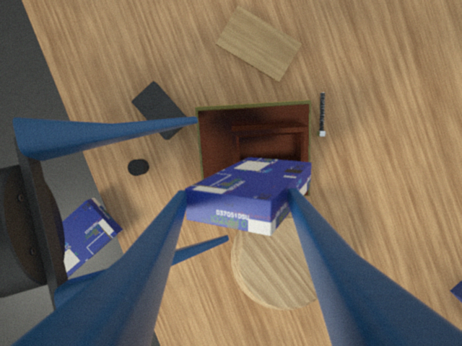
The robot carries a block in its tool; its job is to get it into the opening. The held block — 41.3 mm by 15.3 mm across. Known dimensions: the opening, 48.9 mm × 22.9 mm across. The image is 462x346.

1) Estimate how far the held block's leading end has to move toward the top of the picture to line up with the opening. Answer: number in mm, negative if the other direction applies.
2.8
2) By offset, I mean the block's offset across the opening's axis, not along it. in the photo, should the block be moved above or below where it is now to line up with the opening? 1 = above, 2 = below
1
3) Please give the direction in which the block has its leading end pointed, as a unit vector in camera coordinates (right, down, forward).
[0.44, -0.23, 0.87]
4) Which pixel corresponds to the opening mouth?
(270, 150)
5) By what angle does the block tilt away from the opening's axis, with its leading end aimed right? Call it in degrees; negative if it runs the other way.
25
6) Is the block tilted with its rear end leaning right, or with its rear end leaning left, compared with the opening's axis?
Left
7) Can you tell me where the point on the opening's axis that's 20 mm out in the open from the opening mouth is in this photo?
(273, 156)
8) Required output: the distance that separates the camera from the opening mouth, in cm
24.8 cm
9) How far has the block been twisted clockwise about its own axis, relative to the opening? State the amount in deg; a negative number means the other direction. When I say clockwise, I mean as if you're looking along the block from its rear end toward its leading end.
2
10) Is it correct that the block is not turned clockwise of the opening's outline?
No
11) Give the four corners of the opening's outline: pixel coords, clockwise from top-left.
(238, 137), (301, 134), (301, 162), (240, 166)
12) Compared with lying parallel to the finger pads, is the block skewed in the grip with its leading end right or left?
Right
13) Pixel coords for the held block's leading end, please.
(278, 171)
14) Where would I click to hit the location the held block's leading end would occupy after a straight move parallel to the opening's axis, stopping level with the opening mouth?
(270, 153)
